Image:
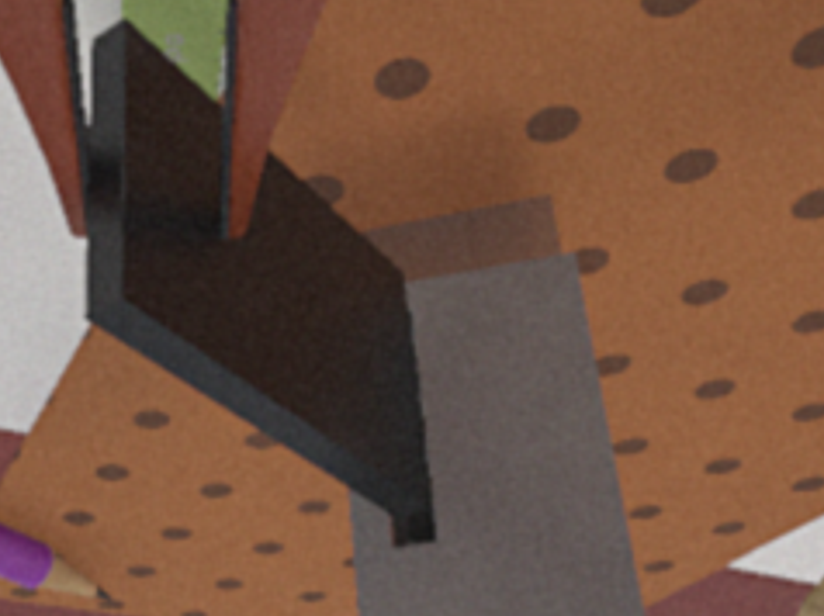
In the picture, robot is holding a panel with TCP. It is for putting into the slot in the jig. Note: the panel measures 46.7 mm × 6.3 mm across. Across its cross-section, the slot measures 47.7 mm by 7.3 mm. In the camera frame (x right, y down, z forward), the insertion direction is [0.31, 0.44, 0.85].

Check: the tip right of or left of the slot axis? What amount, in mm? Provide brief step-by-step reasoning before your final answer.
Tip at (401, 391), slot at (402, 421)
Gap along the axis ≈ 8.9 mm
Pushed straight in, it lands at (408, 416)
Its miss has a component of 7.3 px right
Scale that way ≈ 5.74 px/mm
Offset = 7.3 / 5.74 = 1.3 mm
=> 1.3 mm right
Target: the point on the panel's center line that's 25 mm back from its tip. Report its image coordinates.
(321, 328)
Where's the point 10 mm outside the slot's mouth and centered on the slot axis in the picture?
(394, 393)
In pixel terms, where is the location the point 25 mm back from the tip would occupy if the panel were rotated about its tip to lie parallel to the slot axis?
(378, 310)
